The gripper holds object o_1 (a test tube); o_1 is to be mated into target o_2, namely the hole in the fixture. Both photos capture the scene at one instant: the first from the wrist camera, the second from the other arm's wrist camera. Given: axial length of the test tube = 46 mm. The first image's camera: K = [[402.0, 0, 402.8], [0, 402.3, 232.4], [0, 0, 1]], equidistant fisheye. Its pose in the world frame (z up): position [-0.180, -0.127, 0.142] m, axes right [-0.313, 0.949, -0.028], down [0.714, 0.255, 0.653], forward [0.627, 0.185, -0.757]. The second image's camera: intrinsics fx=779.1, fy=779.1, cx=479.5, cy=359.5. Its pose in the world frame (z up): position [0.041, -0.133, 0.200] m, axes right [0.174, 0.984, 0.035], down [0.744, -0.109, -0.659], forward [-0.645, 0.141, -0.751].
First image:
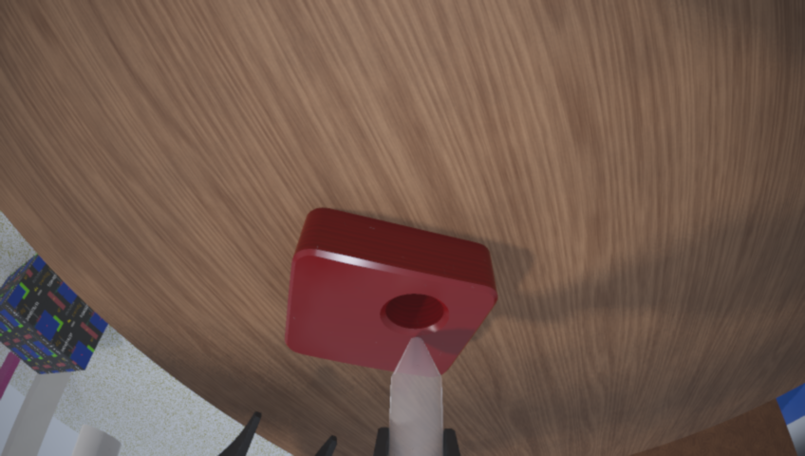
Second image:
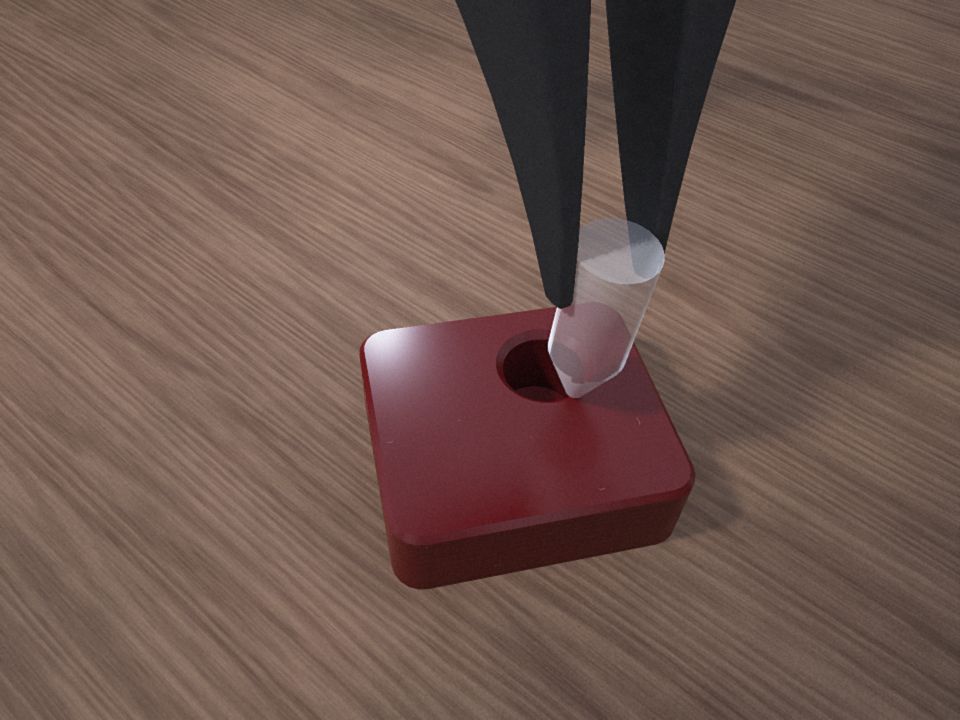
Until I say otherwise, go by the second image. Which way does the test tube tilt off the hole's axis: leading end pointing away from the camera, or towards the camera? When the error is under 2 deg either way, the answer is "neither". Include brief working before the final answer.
Leading end at (574, 390)
30 mm back along its center line: (601, 305)
If it were straight, that would be at (593, 297)
The difference has a component of 6.5 px towards the camera
At about 3.42 px/mm, that's 6.5 / 3.42 = 1.9 mm
Its rear end leans asin(1.9 / 30) = 4° that way, so its leading end points away from the camera
Answer: Away

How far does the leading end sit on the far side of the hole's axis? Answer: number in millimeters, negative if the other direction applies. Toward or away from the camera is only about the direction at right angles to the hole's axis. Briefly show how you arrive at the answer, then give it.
The second image: leading end at (574, 390), hole at (544, 364)
The first image: leading end at (416, 340), hole at (414, 316)
Let g be the gap along the axis, d the offset away from the second image's camera, and s the offset to the right in the second image
s ≈ 8.0 mm
In the second image it looks -4.9 mm out along the axis: 0.66 g + 0.75 d - 0.02 s = -4.9
In the first image it looks 8.6 mm out along the axis: 0.79 g - 0.46 d + 0.39 s = 8.6
Solving: g = 2.2 mm, d = -8.2 mm
Answer: -8.2

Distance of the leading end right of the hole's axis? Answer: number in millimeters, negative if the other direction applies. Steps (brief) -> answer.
Leading end at (574, 390), hole at (544, 364)
Gap along the axis ≈ 2.1 mm
Pushed straight in, it lands at (573, 396)
Its miss has a component of 33.9 px right
Scale that way ≈ 4.23 px/mm
Offset = 33.9 / 4.23 = 8.0 mm
Answer: 8.0

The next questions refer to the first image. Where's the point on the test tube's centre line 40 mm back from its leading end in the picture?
(415, 449)

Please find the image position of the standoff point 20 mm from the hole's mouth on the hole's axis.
(413, 366)

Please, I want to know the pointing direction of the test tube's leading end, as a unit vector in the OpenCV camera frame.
[0.02, -0.72, 0.70]

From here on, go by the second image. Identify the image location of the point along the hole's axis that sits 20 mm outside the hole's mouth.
(553, 305)

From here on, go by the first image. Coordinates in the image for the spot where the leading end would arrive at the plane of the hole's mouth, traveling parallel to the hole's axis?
(416, 335)
